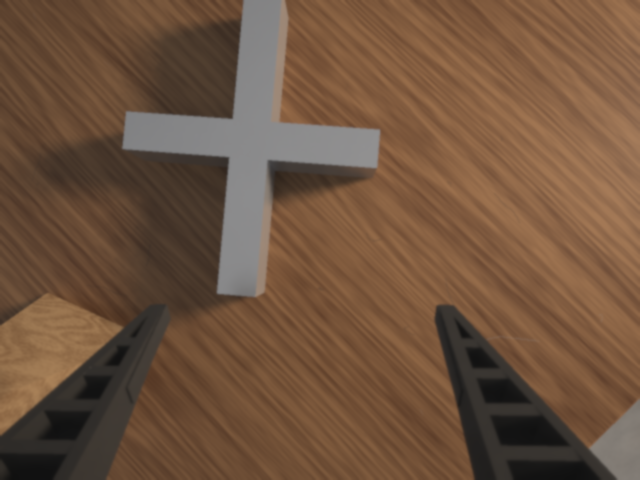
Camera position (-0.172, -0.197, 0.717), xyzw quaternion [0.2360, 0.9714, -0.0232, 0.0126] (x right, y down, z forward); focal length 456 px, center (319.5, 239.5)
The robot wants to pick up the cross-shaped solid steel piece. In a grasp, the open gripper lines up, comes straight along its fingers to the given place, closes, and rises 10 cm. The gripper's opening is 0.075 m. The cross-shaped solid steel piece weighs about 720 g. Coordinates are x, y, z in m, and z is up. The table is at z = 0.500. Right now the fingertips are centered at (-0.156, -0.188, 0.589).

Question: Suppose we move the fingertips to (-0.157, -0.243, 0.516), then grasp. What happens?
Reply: It's held firmly, and lifts cleanly.

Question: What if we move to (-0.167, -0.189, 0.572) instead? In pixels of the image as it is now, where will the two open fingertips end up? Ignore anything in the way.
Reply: (215, 287) and (452, 287)

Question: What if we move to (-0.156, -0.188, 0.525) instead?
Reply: (223, 294) and (402, 294)

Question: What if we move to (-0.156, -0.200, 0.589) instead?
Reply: (149, 272) and (414, 272)

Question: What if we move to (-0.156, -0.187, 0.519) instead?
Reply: (228, 295) and (401, 295)
